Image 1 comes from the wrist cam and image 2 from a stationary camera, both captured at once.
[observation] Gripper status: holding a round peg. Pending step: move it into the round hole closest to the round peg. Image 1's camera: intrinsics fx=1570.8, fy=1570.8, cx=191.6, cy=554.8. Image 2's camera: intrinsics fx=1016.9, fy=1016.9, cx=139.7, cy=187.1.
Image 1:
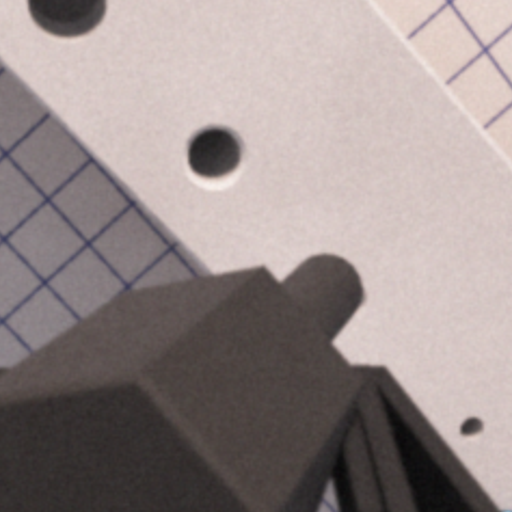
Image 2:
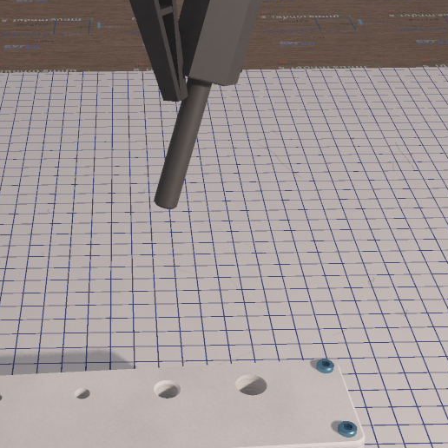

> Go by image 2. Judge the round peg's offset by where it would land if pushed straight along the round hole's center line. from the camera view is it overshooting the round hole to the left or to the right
to the left
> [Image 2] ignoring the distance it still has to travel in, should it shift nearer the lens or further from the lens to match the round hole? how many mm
further from the lens, 3.0 mm
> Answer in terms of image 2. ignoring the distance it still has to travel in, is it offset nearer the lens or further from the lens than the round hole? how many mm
nearer the lens, 3.0 mm
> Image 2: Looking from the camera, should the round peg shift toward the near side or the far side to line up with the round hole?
Far side
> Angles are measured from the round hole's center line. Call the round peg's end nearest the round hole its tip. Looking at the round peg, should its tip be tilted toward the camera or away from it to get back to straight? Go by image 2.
away
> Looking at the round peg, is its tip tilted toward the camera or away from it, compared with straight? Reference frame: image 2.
toward
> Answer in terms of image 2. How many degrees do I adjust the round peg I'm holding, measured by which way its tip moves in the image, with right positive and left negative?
15°
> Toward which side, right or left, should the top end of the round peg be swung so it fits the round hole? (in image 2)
left
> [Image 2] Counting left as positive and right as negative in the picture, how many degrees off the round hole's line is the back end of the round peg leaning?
-15°
